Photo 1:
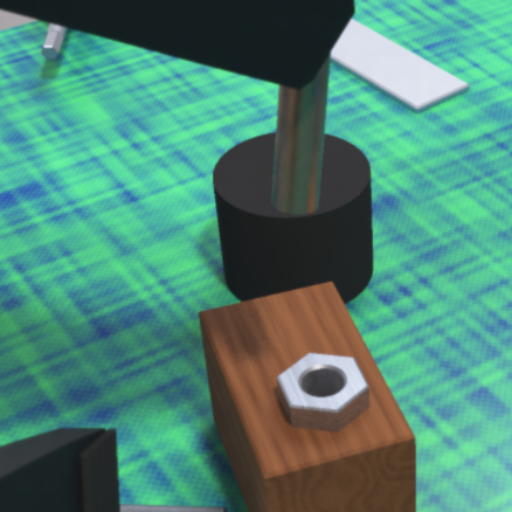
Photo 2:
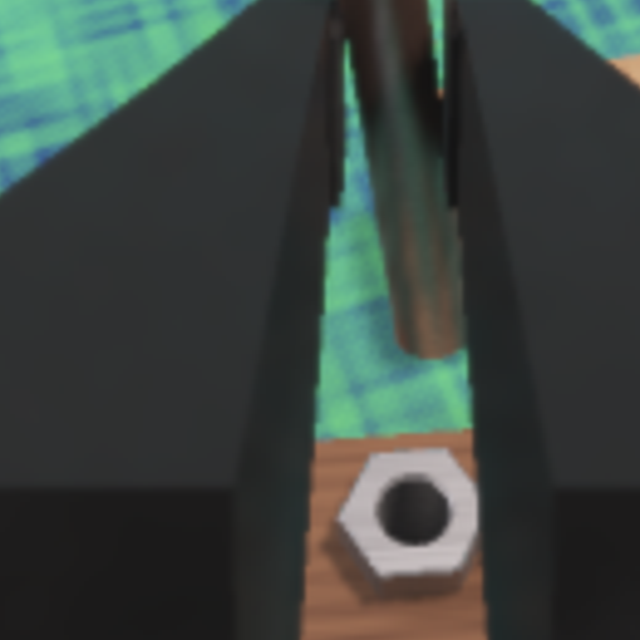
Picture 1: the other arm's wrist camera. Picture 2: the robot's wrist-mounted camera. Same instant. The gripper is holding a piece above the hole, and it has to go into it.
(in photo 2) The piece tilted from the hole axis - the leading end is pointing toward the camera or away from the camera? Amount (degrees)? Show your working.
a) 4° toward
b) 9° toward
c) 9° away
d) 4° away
If it were straight, the piece would be seen about 33° from end-on
It's seen about 42° from end-on
Its back end leans 42 - 33 = 9° away from the camera, so its leading end points toward the camera
Answer: b
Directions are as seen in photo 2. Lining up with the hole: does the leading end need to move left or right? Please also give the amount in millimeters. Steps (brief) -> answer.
Leading end at (433, 329), hole at (414, 509)
Gap along the axis ≈ 43.1 mm
Pushed straight in, it lands at (428, 534)
Its miss has a component of 14.0 px right
Scale that way ≈ 8.53 px/mm
Offset = 14.0 / 8.53 = 1.6 mm
Answer: left, 1.6 mm
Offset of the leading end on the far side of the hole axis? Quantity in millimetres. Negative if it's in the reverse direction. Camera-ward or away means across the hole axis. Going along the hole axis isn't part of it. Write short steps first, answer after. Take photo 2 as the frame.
Photo 2: leading end at (433, 329), hole at (414, 509)
Photo 1: leading end at (295, 203), hole at (322, 380)
Let g be the gap along the axis, d the offset away from photo 2's camera, and s the offset to the right in photo 2
s ≈ 1.6 mm
In photo 2 it looks 17.5 mm out along the axis: 0.47 g + 0.88 d - 0.01 s = 17.5
In photo 1 it looks 30.5 mm out along the axis: 0.74 g + 0.1 d - 0.67 s = 30.5
Solving: g = 43.1 mm, d = -3.1 mm
Answer: -3.1
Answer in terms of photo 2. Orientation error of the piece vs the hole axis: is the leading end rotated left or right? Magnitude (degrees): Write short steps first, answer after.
Leading end at (433, 329)
30 mm back along its center line: (400, 111)
If it were straight, that would be at (437, 147)
The difference has a component of 37.8 px left
At about 10.82 px/mm, that's 37.8 / 10.82 = 3.5 mm
Its back end leans asin(3.5 / 30) = 7° that way, so its leading end points right
Answer: right, 7°
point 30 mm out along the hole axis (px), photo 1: (314, 257)
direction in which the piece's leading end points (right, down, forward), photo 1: [-0.14, 0.84, 0.52]
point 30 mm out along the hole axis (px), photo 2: (416, 372)
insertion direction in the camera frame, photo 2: [0.00, 0.72, 0.70]
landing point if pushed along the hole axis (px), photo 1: (308, 388)
